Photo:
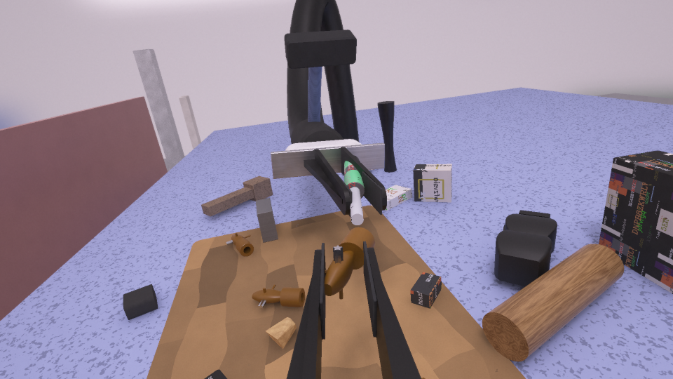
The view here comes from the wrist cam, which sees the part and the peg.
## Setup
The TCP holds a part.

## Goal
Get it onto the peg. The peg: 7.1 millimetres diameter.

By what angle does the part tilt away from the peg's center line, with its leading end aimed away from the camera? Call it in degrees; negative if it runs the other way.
-1
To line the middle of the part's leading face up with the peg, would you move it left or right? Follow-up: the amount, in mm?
1.0 mm left
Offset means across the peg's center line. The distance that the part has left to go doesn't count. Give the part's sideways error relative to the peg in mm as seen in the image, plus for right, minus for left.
+1.0 mm
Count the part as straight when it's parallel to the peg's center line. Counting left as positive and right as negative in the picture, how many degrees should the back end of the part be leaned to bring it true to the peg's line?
-22°
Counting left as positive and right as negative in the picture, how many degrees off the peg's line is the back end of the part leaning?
22°
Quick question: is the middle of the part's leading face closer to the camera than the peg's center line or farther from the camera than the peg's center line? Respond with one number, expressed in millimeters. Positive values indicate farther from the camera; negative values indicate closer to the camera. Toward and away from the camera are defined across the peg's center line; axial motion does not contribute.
3.7
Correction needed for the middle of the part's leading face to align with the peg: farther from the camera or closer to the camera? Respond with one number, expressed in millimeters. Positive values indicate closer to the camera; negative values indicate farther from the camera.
3.7
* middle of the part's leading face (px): (361, 239)
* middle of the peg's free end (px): (357, 219)
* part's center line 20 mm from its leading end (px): (347, 260)
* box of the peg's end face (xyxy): [350, 213, 363, 225]
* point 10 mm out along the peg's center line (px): (358, 227)
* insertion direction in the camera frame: [0.02, -0.32, 0.95]
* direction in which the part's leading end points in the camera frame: [0.38, -0.35, 0.85]
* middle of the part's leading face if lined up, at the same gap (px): (358, 233)
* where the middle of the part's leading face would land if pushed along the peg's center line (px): (359, 225)
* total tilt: 22°
